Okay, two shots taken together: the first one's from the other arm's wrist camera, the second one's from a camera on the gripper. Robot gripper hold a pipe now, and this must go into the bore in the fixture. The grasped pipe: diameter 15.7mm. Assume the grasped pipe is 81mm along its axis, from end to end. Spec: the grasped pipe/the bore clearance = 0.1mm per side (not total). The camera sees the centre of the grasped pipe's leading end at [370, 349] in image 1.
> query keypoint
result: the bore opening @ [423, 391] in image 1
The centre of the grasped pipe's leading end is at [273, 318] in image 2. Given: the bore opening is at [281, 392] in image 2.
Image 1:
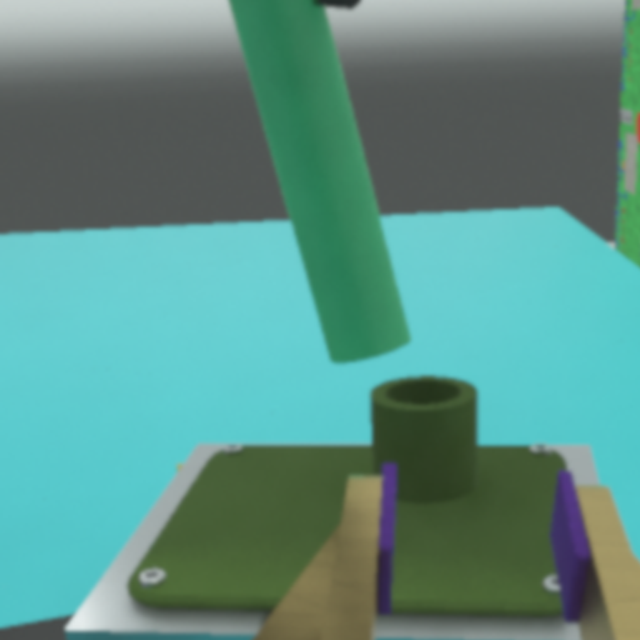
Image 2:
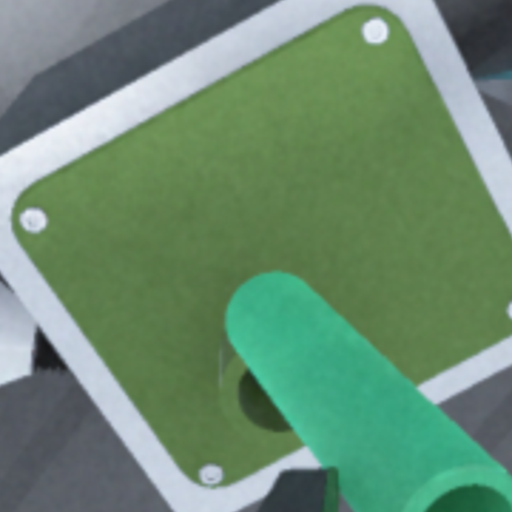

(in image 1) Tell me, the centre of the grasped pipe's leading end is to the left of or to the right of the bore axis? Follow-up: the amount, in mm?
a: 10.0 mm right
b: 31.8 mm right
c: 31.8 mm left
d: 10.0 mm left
d
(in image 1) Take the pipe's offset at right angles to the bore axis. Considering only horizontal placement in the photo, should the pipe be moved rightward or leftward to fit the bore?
It should be moved rightward.
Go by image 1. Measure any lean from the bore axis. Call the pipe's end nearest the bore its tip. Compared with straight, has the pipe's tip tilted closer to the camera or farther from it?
Closer to the camera.
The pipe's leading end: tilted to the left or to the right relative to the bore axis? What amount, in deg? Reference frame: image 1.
right, 12 deg
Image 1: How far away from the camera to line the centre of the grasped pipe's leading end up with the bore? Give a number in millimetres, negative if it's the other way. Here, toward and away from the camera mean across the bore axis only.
17.8
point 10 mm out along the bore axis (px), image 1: [422, 345]
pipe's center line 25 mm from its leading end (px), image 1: [335, 218]
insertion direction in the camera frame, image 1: [0.05, 0.94, 0.34]
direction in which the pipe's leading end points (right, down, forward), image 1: [0.26, 0.93, 0.27]
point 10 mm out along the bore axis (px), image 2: [284, 417]
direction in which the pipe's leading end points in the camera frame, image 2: [-0.36, -0.30, 0.88]
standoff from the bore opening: 14.8 mm
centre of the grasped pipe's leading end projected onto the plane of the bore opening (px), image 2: [269, 287]
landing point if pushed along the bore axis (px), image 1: [373, 423]
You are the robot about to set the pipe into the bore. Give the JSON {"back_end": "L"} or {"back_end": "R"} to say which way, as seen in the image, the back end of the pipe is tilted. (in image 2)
{"back_end": "R"}
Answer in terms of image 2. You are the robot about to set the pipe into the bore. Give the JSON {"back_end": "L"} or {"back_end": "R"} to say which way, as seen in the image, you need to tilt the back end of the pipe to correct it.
{"back_end": "L"}
